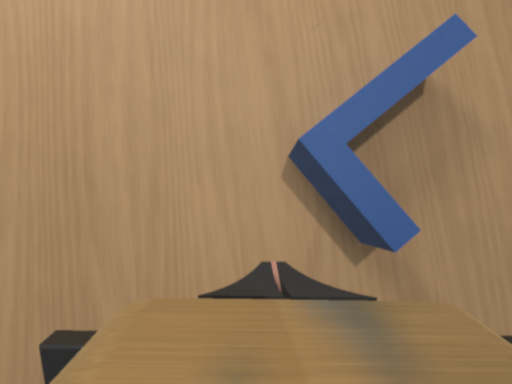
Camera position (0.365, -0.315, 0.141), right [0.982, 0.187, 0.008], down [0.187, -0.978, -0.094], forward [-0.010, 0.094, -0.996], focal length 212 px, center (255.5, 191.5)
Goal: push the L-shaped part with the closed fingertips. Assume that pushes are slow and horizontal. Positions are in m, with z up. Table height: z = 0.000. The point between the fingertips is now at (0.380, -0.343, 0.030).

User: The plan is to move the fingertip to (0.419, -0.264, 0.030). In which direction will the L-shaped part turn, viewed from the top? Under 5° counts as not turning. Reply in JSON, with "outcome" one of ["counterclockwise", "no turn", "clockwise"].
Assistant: {"outcome": "no turn"}
